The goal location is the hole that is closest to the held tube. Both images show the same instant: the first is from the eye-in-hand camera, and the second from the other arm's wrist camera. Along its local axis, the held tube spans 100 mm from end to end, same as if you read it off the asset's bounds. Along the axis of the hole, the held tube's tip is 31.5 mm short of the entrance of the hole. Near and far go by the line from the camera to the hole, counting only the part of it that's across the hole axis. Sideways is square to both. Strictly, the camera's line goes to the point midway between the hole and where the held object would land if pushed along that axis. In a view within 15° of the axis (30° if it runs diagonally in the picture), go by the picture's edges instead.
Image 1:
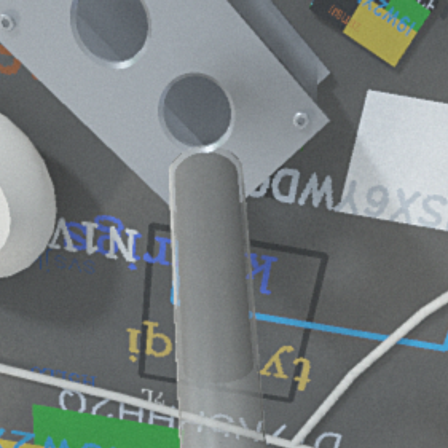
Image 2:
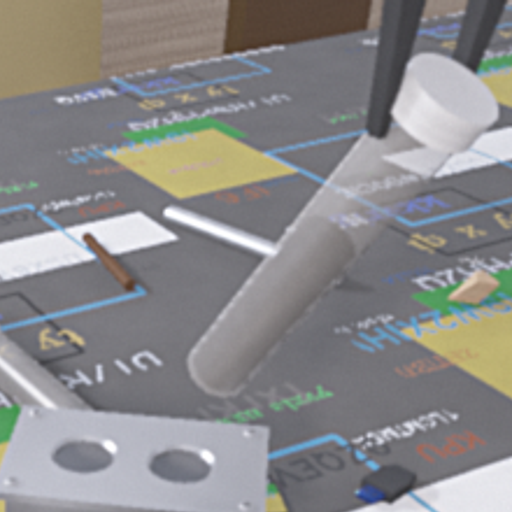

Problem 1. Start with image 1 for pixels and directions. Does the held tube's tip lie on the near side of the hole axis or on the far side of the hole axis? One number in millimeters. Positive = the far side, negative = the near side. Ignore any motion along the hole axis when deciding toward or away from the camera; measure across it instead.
0.5

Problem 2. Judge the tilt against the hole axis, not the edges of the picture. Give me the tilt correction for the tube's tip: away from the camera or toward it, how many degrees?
Away from the camera, 23°

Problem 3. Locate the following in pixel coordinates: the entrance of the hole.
(196, 114)

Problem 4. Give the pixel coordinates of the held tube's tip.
(205, 170)

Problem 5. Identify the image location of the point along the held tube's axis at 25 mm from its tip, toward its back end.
(211, 254)

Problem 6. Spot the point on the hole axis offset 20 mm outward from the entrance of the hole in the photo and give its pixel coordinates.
(186, 140)

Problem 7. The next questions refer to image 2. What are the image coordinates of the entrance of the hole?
(180, 463)

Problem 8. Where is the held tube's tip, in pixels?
(213, 374)

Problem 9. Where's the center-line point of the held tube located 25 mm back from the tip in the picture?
(260, 318)

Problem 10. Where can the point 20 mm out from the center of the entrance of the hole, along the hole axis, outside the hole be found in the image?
(186, 409)

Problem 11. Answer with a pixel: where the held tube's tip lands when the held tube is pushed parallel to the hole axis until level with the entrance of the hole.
(202, 461)

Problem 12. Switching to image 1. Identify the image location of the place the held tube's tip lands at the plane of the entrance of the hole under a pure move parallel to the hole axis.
(219, 126)
